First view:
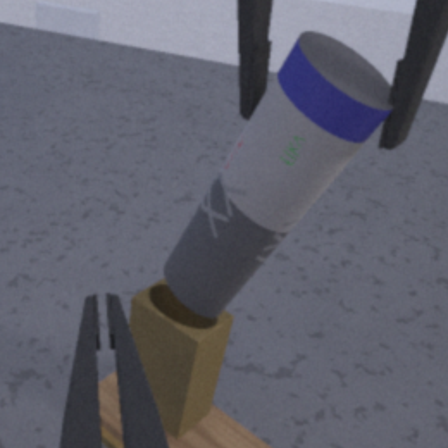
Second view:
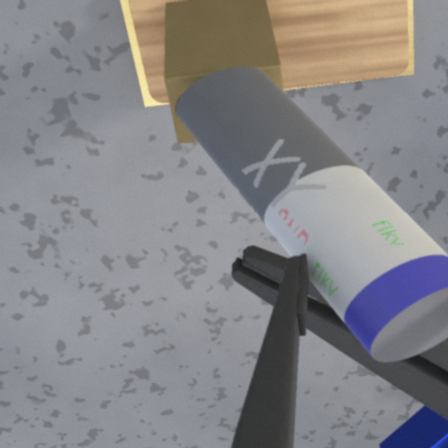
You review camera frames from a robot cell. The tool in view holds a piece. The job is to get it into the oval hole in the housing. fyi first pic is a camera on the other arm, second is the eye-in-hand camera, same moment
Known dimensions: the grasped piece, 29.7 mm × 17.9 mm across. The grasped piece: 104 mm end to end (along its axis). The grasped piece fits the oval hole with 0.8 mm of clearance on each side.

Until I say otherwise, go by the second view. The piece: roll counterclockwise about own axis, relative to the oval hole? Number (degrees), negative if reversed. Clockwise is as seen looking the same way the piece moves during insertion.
0
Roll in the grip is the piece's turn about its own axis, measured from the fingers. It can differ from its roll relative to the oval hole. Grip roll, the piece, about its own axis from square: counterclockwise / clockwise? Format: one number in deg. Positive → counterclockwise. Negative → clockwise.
-2
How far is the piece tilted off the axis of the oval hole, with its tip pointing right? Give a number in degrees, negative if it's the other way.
-22
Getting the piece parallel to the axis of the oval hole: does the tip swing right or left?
Right
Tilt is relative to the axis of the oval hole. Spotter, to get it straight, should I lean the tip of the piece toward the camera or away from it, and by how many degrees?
Away from the camera, 4°
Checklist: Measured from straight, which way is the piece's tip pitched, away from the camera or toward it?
The tip is pitched 4° toward the camera.
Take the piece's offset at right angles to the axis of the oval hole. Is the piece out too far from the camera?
No
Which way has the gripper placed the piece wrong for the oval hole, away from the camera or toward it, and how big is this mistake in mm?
Toward the camera, 5.9 mm.
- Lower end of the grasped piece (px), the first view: (192, 287)
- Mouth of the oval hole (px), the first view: (182, 305)
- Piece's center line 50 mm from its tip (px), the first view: (249, 207)
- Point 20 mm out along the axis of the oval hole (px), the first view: (189, 264)
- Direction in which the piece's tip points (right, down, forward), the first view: [-0.23, 0.50, 0.83]
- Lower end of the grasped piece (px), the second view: (224, 97)
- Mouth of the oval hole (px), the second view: (228, 105)
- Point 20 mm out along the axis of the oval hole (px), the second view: (232, 139)
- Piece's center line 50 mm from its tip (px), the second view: (307, 189)
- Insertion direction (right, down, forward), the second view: [-0.20, -0.60, 0.77]
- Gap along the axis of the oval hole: 5.6 mm
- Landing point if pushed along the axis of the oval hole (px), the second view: (223, 88)
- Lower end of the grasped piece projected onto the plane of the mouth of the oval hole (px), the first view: (190, 298)
